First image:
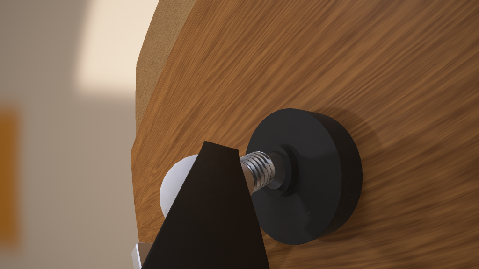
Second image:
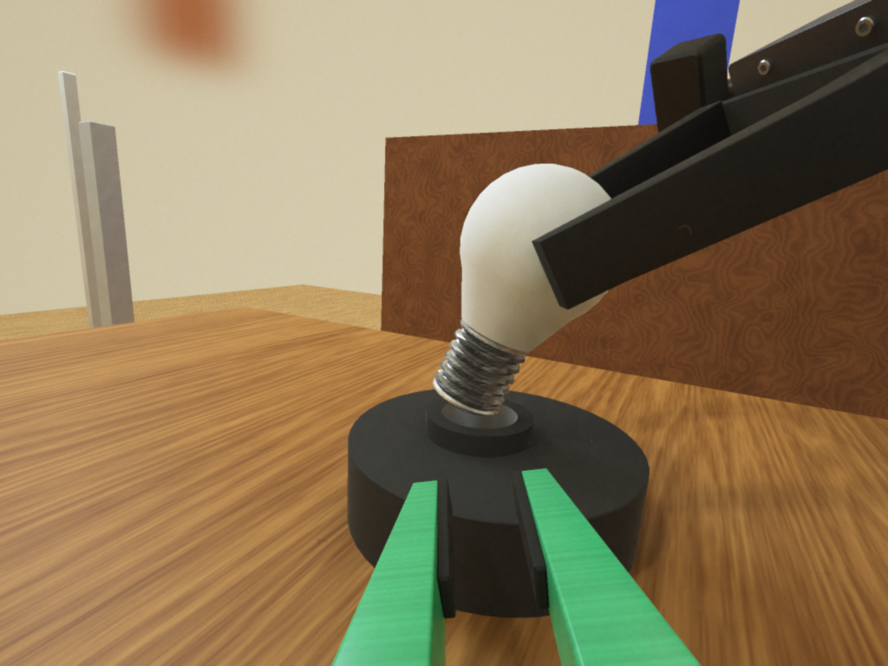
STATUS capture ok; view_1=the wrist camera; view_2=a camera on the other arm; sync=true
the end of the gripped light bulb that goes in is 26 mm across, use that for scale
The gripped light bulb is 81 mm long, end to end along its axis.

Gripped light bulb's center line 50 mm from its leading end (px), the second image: (529, 266)
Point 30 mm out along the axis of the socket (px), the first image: (238, 172)

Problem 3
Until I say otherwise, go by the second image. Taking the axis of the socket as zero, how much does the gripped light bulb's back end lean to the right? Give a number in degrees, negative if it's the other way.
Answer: 21
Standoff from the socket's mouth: 6 mm
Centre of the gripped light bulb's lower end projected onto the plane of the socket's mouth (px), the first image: (267, 167)
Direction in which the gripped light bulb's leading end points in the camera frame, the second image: [-0.41, 0.87, 0.28]

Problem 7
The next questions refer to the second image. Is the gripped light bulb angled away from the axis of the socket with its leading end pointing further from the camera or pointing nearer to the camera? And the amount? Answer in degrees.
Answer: Further, 3°
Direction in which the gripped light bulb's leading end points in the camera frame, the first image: [0.65, -0.22, 0.72]

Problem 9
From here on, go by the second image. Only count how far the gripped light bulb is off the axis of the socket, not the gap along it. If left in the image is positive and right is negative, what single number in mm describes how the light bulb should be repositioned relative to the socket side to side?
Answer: -6 mm

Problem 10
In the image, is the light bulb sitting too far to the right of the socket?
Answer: No
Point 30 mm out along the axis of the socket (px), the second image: (485, 331)
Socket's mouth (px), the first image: (272, 170)
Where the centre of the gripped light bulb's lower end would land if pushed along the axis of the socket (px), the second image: (463, 413)
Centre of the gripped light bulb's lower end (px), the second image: (464, 396)
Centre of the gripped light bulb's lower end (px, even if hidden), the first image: (261, 167)

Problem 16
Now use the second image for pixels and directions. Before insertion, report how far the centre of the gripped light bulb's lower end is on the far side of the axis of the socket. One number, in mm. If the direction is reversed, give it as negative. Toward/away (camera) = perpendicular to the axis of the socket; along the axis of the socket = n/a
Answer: -2

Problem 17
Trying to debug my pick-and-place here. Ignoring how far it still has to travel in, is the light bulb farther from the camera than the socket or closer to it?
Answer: Closer
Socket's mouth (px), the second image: (479, 413)
